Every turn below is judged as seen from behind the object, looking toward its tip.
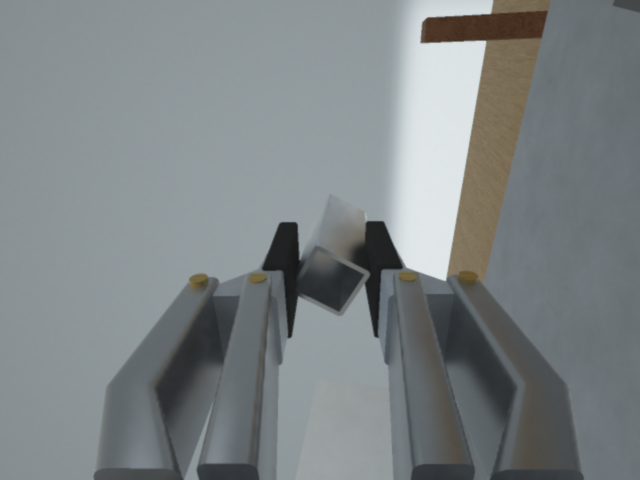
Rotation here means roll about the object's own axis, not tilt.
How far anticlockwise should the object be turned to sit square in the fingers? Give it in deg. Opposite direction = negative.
29
